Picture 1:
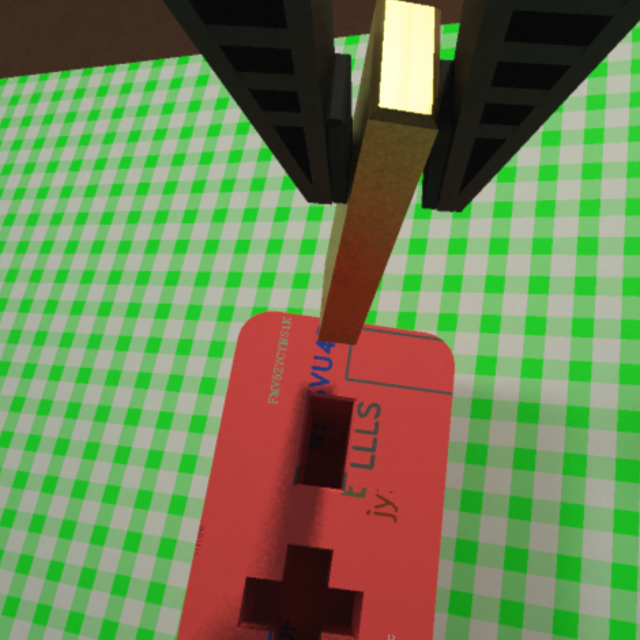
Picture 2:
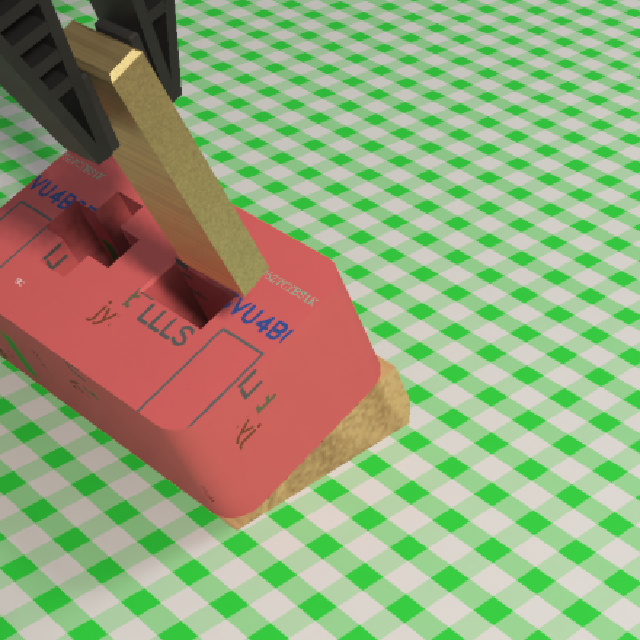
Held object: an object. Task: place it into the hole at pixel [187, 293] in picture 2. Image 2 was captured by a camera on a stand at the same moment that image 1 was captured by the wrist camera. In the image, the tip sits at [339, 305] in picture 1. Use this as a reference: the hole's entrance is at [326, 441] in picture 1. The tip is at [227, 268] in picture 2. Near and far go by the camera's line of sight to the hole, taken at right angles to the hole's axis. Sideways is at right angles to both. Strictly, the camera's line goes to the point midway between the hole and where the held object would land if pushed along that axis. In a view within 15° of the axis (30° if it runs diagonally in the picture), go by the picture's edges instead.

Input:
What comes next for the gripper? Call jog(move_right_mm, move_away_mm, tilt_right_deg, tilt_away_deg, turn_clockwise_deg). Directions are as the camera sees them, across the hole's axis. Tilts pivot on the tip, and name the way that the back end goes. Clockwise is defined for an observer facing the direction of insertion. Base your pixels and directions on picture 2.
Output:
jog(-11.5, 26.2, 3, 5, 3)
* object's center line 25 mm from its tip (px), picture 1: [353, 254]
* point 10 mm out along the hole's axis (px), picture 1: [326, 434]
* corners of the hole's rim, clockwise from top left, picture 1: [310, 395], [354, 401], [342, 489], [296, 483]
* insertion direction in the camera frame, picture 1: [-0.07, 0.32, 0.94]
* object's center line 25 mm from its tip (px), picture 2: [188, 205]
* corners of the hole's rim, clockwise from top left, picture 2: [142, 290], [174, 260], [232, 295], [199, 327]
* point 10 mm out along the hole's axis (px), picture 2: [172, 268]
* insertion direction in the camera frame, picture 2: [0.23, 0.65, 0.72]
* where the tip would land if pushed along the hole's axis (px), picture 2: [262, 335]
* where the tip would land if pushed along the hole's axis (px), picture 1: [336, 339]
